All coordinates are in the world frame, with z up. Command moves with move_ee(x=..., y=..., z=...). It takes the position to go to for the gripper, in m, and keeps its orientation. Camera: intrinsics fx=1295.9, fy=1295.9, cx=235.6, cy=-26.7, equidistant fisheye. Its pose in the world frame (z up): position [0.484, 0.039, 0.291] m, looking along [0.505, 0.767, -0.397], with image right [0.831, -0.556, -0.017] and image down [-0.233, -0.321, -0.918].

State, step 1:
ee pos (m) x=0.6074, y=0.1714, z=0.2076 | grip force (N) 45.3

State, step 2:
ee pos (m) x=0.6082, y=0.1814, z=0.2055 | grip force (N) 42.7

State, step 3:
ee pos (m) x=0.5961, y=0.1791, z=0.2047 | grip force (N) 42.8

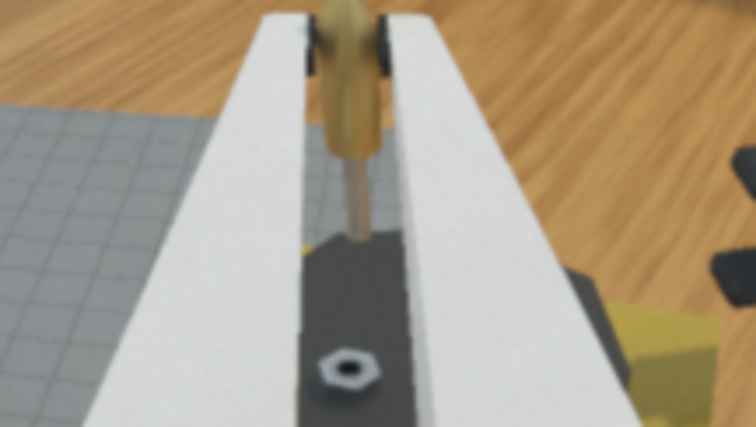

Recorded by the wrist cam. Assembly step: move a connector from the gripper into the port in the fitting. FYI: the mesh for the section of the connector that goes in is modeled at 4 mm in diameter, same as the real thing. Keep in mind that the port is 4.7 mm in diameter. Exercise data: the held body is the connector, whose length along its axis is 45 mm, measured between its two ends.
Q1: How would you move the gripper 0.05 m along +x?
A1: move_ee(x=0.6461, y=0.1791, z=0.2047)

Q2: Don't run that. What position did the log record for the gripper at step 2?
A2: x=0.6082, y=0.1814, z=0.2055
